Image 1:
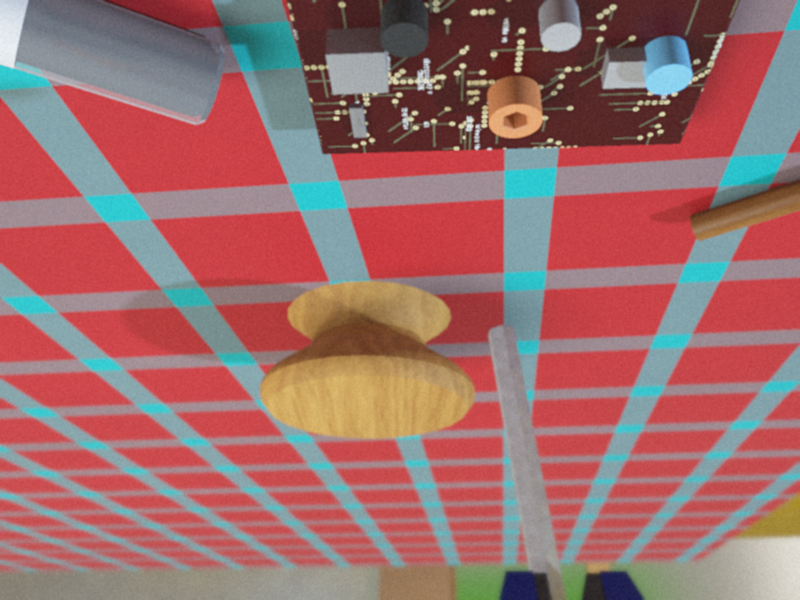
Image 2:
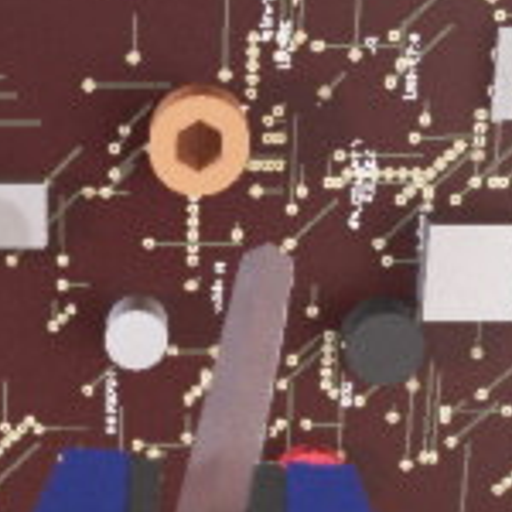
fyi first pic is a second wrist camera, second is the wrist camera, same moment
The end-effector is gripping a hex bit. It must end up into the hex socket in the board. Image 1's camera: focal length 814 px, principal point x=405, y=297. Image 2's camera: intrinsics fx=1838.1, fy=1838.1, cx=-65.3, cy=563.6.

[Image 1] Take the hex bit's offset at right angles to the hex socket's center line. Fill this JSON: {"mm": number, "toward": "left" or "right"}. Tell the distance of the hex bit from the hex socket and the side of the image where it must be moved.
{"mm": 4, "toward": "right"}
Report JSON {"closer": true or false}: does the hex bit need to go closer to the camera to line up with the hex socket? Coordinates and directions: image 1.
{"closer": false}
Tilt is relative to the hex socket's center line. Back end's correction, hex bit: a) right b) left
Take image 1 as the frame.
b
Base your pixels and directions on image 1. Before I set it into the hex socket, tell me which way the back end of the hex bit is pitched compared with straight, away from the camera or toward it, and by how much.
Toward the camera by 2°
